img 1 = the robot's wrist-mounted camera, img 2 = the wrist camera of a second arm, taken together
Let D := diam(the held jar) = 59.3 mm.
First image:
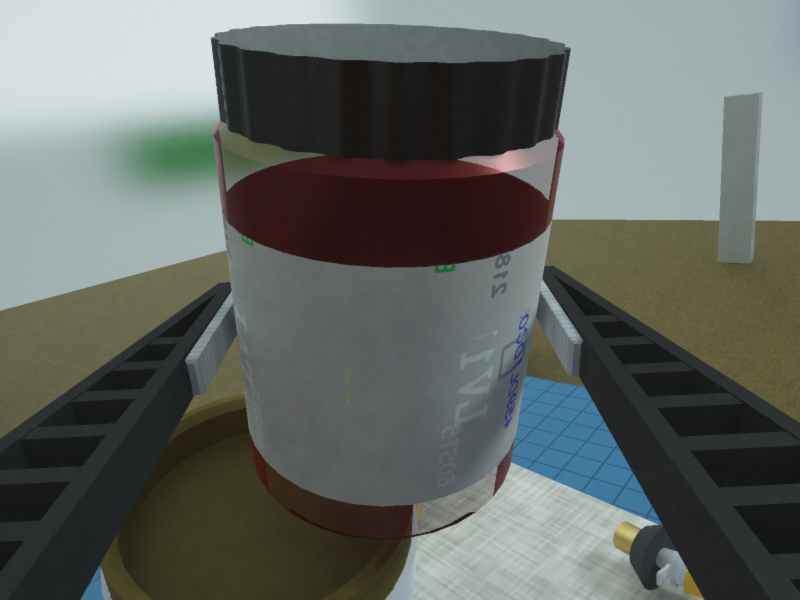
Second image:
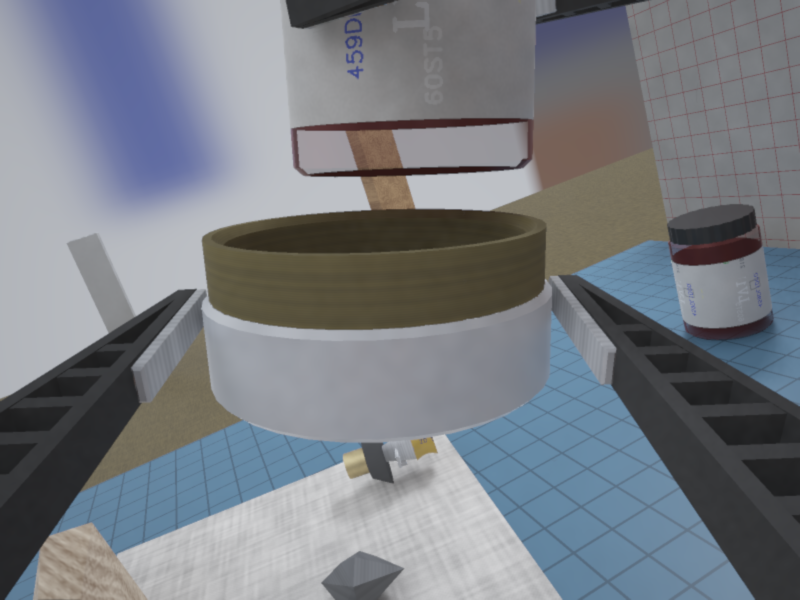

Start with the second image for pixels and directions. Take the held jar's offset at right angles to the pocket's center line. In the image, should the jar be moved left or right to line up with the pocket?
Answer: Left
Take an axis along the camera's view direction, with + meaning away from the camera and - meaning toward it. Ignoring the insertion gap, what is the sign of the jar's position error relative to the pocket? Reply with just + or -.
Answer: +
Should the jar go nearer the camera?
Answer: Yes
